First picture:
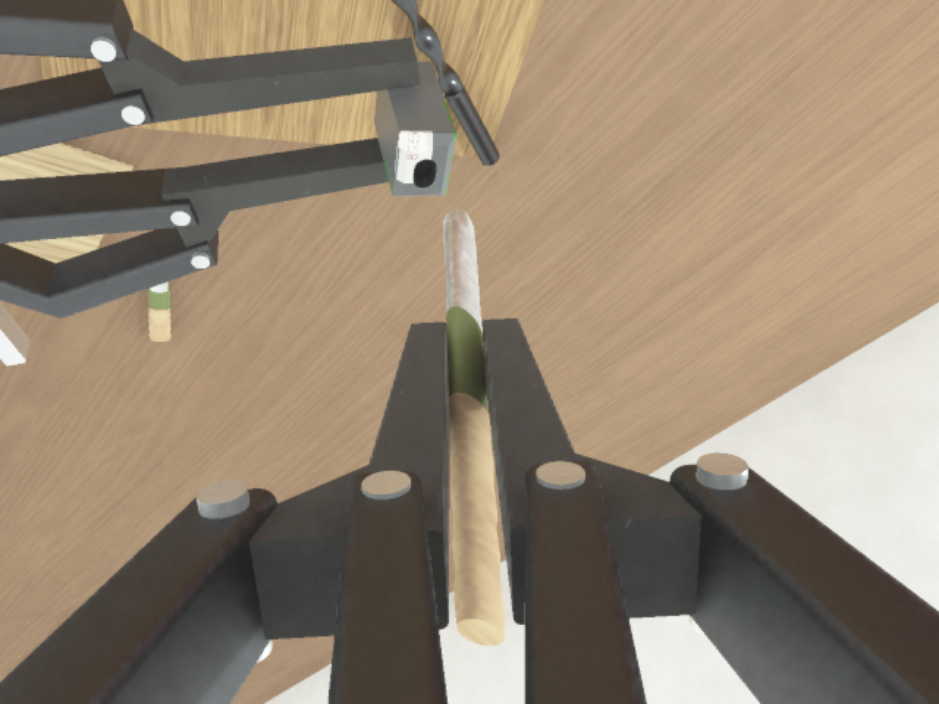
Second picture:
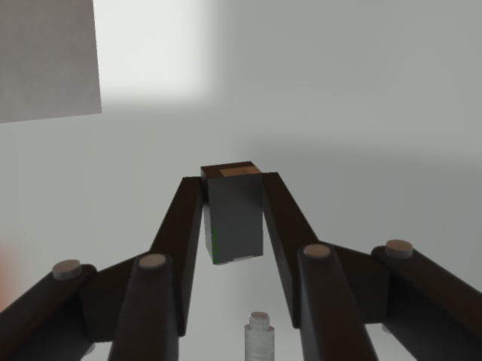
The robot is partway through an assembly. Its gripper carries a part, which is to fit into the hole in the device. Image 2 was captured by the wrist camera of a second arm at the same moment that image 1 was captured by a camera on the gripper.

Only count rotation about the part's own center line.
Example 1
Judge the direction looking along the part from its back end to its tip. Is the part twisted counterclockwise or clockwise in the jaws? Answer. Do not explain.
counterclockwise
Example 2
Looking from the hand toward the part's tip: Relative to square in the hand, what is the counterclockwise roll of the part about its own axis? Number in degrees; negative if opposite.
16
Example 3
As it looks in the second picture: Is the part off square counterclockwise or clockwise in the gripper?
clockwise
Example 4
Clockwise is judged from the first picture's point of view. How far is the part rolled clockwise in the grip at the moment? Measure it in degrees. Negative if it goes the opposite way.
-16
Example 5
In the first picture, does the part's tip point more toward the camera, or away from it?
away
